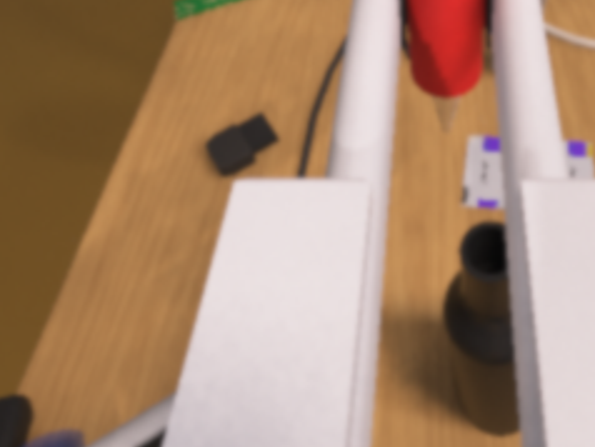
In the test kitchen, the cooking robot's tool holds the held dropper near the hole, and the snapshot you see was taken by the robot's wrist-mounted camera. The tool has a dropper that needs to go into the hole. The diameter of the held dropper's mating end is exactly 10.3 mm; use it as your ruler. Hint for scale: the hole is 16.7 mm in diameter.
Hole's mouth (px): (490, 250)
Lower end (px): (446, 130)
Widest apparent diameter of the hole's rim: 50 px
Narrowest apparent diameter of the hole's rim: 47 px
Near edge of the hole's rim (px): (493, 274)
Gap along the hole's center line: 67 mm
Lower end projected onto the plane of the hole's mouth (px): (460, 254)
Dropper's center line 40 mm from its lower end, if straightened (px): (433, 24)

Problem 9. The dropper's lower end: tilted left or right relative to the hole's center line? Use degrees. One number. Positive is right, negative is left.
-4

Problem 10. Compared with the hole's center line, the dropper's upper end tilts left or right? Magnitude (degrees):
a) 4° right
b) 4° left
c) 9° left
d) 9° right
a

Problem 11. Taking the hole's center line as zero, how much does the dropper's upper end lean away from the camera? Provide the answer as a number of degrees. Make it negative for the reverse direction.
-2
